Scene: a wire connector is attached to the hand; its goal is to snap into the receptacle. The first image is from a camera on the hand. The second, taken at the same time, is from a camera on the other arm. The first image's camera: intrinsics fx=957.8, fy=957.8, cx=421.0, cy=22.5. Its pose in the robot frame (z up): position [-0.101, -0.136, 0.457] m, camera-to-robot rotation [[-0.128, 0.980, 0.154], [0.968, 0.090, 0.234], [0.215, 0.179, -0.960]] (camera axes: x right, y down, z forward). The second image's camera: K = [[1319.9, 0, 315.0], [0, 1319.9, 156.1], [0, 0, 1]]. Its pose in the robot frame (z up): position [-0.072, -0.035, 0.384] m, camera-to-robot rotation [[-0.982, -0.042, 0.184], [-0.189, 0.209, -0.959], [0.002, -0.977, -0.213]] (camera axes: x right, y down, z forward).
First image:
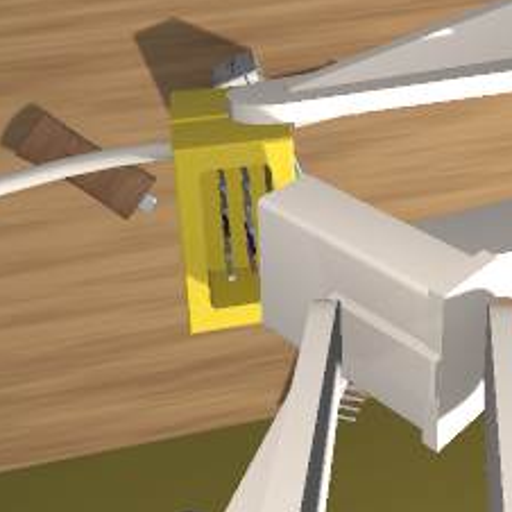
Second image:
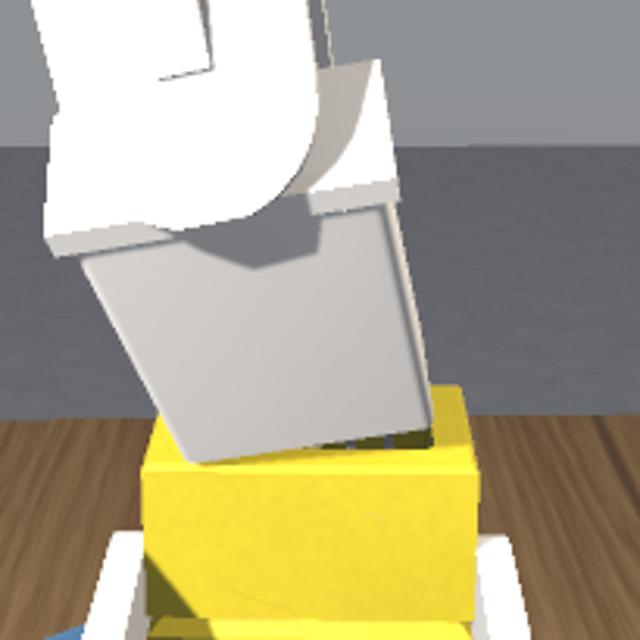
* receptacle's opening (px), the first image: (240, 237)
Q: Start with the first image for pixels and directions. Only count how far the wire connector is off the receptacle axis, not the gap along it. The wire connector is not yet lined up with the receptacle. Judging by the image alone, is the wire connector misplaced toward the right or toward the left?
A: Toward the right
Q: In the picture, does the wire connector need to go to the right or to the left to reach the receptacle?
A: It needs to go to the left.
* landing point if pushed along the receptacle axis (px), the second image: (304, 452)
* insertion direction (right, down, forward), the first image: [-0.25, -0.17, 0.95]
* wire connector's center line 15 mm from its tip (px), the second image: (262, 277)
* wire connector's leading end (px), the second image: (304, 395)
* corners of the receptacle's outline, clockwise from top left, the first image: (198, 171), (270, 163), (280, 299), (210, 310)
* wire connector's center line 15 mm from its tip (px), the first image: (375, 301)
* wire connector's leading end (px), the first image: (284, 248)
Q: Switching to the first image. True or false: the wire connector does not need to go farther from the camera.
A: True
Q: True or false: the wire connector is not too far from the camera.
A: False
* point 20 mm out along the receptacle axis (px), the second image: (312, 170)
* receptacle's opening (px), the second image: (311, 422)
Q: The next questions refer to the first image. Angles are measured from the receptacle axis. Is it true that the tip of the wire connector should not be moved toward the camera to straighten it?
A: Yes
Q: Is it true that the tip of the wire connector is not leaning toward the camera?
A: No
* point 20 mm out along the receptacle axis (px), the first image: (255, 310)
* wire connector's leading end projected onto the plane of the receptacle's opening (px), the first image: (280, 234)
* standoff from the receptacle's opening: 4.5 mm
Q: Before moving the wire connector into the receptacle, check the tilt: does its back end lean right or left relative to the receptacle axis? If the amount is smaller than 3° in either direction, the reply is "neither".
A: right
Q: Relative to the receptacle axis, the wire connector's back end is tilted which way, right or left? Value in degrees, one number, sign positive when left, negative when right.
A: -33
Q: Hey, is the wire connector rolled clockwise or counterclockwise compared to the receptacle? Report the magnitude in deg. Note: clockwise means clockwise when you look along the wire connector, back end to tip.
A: counterclockwise, 2°
